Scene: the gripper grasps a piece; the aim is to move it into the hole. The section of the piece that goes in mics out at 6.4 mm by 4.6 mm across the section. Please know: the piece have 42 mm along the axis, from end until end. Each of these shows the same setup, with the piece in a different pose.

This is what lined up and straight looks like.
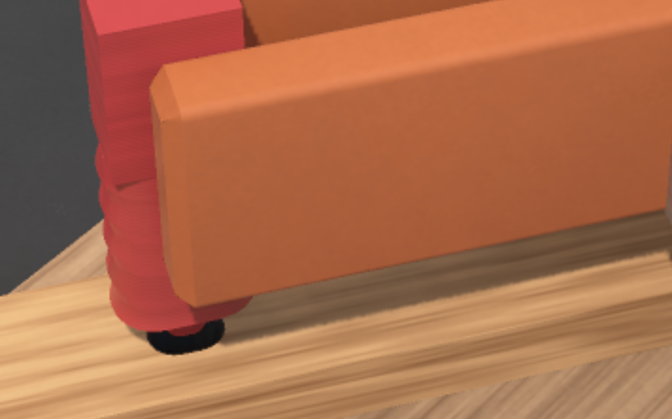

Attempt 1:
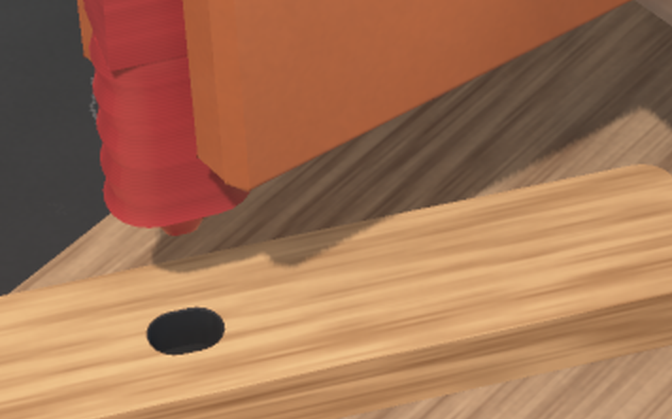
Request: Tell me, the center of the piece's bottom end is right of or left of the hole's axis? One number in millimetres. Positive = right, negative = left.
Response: 0

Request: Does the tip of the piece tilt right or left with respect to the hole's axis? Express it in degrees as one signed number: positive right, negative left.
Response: 0

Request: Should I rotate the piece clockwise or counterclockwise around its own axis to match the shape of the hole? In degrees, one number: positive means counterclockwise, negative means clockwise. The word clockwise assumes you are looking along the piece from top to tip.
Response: -2

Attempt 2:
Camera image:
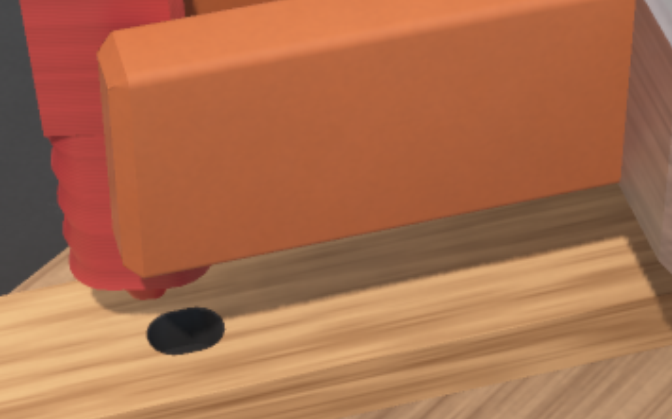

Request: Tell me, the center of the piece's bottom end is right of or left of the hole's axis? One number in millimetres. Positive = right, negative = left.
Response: -3

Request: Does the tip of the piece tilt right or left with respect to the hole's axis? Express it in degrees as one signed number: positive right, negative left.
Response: +2

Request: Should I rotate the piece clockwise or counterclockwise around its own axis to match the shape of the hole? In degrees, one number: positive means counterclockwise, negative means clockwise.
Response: +17

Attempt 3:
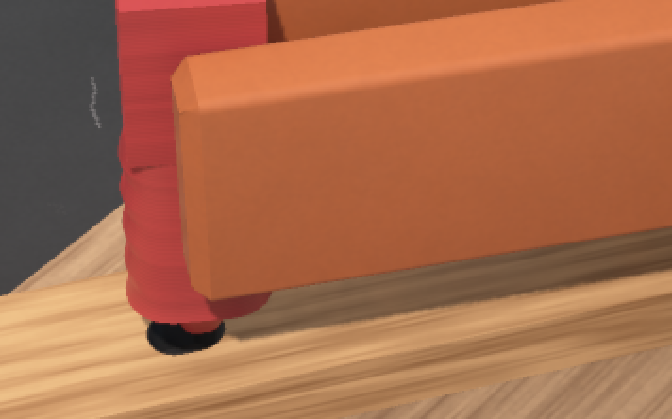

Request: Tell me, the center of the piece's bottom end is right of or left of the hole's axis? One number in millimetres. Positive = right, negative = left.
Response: +1

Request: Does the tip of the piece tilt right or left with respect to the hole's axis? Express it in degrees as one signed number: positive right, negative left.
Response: -2

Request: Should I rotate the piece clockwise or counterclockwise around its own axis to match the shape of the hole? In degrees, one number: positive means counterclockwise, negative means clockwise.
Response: +8

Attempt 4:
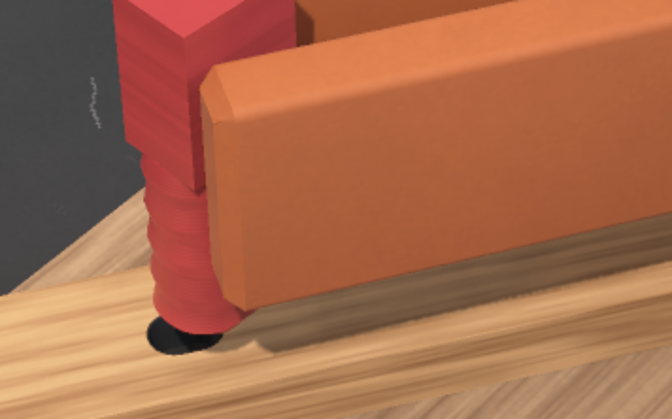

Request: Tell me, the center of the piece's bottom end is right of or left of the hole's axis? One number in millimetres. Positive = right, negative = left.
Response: +4

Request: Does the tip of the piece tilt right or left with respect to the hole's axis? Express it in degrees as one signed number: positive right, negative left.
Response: 0

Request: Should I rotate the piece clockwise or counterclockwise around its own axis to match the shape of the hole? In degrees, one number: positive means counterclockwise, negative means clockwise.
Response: -29

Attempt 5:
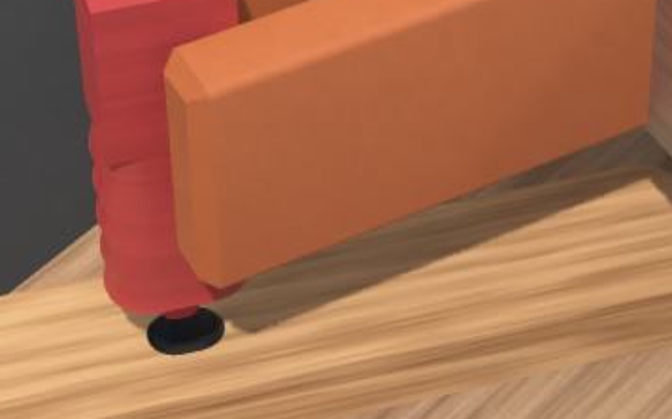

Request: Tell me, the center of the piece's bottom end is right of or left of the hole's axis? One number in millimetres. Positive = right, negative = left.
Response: 0

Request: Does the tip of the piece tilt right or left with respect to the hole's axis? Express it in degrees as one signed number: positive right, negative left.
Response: 0

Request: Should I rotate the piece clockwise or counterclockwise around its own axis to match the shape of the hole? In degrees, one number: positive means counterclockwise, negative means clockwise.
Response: 0
